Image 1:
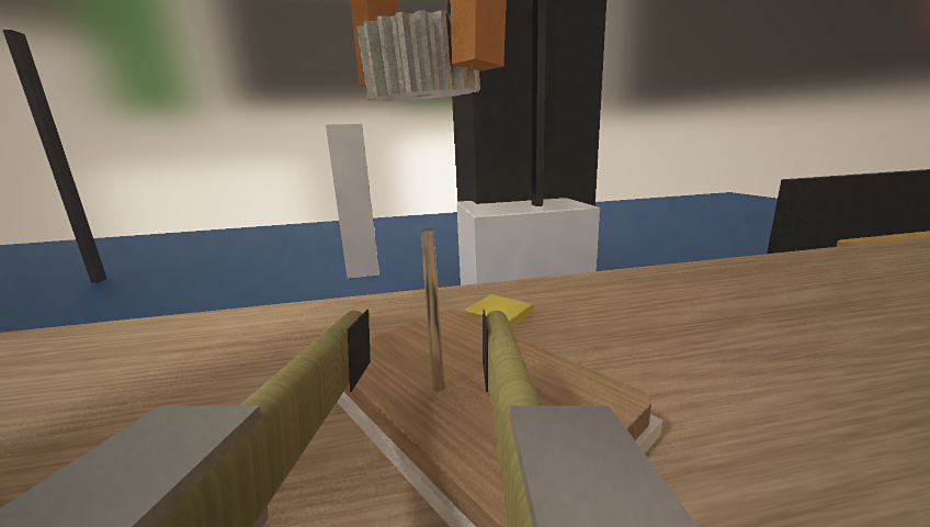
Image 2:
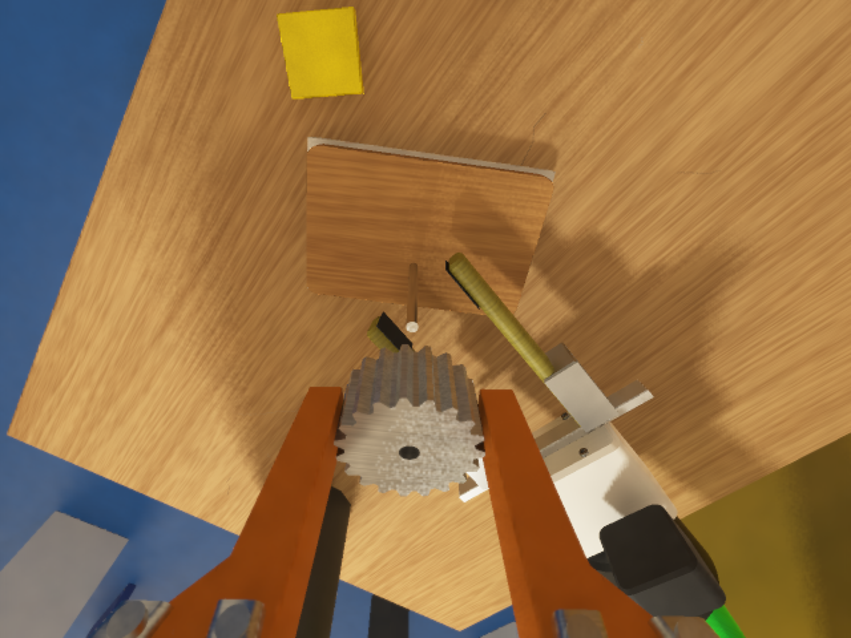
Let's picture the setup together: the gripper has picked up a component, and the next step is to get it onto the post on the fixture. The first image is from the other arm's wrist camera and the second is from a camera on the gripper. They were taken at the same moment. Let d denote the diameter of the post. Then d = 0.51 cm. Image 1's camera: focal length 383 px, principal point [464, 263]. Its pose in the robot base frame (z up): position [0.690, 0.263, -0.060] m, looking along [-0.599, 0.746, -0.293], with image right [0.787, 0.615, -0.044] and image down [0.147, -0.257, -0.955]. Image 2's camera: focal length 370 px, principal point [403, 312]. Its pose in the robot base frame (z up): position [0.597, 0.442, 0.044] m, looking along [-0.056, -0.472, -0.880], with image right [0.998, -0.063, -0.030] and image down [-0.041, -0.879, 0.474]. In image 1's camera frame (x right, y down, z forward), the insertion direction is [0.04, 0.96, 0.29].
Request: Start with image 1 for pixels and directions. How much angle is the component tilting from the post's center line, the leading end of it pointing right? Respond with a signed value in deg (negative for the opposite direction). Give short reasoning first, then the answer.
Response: Leading end at [424, 95]
20 mm back along its center line: [417, 28]
If it were straight, that would be at [419, 29]
The difference has a component of 2.9 px left
At about 3.07 px/mm, that's 2.9 / 3.07 = 0.9 mm
Its rear end leans asin(0.9 / 20) = 3° that way, so its leading end points right
Final answer: 3

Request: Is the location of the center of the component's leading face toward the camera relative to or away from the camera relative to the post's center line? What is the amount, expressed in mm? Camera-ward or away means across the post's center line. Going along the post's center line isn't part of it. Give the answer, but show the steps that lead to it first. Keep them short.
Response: Image 1: leading end at [424, 95], post at [427, 229]
Image 2: leading end at [410, 395], post at [412, 327]
Let g be the gap along the axis, d the offset away from image 1's camera, and s the offset to the right in image 1
s ≈ 2.5 mm
In image 1 it looks 45.8 mm out along the axis: 0.98 g + 0.2 d = 45.8
In image 2 it looks -0.2 mm across the axis (right is positive): -0.74 d + 0.67 s = -0.2
Solving: g = 46.2 mm, d = 2.5 mm
Final answer: 2.5 mm away

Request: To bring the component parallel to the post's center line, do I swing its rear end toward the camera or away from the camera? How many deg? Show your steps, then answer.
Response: If it were straight, the component would be seen about 97° from end-on
It's seen about 94° from end-on
Its rear end leans 97 - 94 = 3° toward the camera, so its leading end points away from the camera
Final answer: 3 deg away

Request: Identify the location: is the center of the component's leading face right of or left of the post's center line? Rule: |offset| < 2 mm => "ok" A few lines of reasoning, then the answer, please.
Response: Leading end at [424, 95], post at [427, 229]
Gap along the axis ≈ 46.3 mm
Pushed straight on, it lands at [433, 227]
Its miss has a component of 6.7 px right
Scale that way ≈ 2.67 px/mm
Offset = 6.7 / 2.67 = 2.5 mm
Final answer: right
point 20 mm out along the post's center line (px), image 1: [422, 174]
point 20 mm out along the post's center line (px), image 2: [411, 354]
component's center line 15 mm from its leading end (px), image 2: [409, 435]
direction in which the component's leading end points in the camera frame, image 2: [0.03, -0.53, 0.85]
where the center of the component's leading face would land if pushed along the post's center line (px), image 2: [411, 319]

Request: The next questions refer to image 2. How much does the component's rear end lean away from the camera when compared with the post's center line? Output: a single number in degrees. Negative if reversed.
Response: 4

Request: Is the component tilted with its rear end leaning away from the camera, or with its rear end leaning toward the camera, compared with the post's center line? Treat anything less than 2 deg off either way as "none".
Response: away
